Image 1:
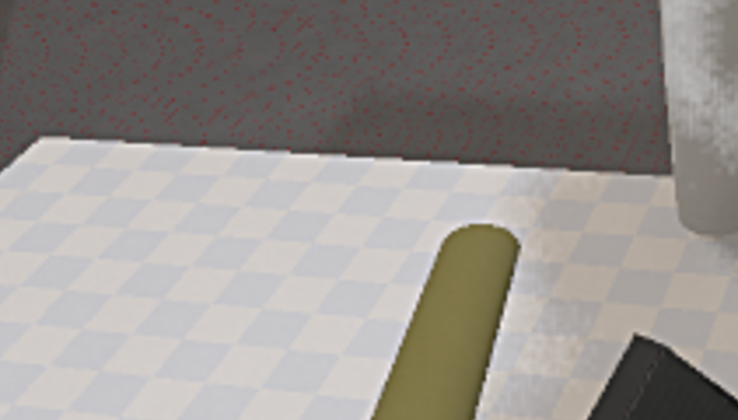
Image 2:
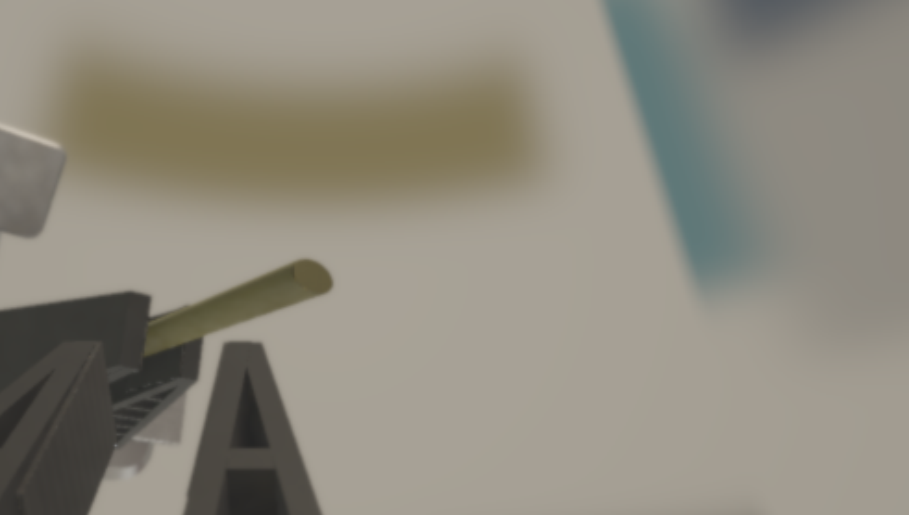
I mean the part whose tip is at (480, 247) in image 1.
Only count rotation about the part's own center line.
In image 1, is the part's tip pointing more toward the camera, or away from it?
Away
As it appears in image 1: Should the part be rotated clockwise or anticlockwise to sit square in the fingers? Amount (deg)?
Clockwise, 5°
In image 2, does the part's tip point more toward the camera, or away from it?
Toward
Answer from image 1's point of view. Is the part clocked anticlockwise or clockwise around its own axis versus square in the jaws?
Anticlockwise
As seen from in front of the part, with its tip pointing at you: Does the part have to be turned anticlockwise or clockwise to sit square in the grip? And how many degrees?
Anticlockwise, 5°
